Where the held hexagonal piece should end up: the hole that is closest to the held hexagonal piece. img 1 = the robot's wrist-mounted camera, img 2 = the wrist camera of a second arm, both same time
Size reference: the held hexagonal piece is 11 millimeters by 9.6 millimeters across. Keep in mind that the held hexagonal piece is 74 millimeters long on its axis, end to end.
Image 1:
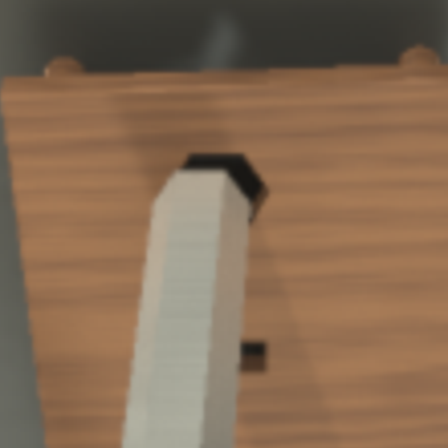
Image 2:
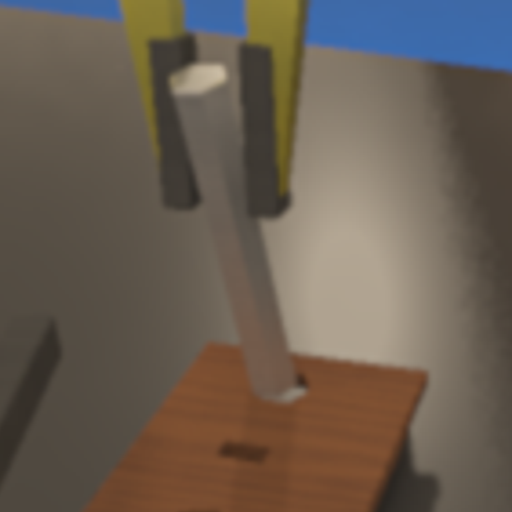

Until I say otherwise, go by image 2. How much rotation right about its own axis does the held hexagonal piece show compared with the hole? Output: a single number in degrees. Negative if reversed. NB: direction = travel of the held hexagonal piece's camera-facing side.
0
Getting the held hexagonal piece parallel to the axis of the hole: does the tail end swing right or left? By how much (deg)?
right, 6°
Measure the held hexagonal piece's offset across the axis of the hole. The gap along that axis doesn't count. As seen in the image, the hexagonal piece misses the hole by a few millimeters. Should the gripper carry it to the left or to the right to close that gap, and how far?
To the right, 2 mm
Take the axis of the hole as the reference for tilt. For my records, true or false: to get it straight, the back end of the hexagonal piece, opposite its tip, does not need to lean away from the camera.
False
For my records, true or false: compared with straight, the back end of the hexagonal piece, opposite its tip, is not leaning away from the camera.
True
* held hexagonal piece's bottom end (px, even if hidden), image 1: [201, 202]
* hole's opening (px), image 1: [217, 193]
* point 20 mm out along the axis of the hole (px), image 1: [215, 288]
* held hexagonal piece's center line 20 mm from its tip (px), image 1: [190, 319]
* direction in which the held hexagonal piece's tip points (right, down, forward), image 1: [0.06, -0.74, 0.68]
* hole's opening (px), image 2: [283, 386]
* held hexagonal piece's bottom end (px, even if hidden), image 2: [274, 383]
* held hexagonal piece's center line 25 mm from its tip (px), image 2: [251, 293]
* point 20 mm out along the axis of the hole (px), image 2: [275, 308]
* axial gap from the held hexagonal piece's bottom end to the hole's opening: 1 mm
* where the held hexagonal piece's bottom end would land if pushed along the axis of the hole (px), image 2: [274, 386]
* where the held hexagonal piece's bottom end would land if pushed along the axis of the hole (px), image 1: [202, 198]
